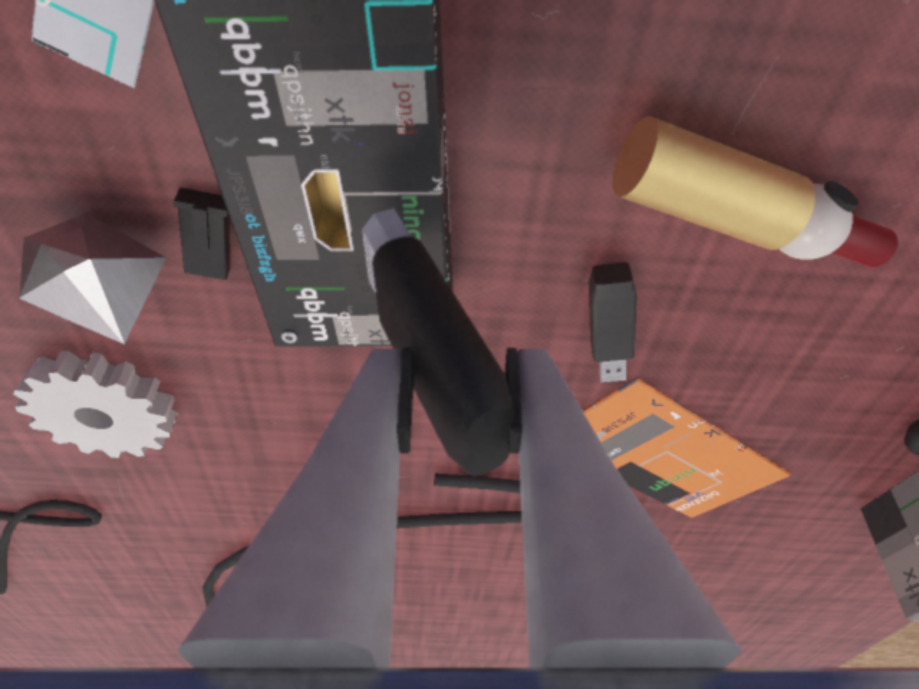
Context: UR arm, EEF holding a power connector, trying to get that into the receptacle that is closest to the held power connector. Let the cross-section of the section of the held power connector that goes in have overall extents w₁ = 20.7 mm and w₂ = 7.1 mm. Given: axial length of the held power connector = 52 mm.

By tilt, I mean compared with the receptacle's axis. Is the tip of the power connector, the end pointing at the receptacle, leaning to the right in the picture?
No
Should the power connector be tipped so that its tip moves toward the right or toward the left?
Its tip should move toward the right.
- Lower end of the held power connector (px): (381, 251)
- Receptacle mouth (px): (327, 212)
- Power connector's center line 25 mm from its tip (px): (426, 331)
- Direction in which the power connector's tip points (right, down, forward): [-0.41, -0.69, 0.59]
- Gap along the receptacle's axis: 12.9 mm
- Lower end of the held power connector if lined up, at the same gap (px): (318, 250)
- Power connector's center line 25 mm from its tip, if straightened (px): (368, 338)
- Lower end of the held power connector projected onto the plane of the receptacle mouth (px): (386, 213)
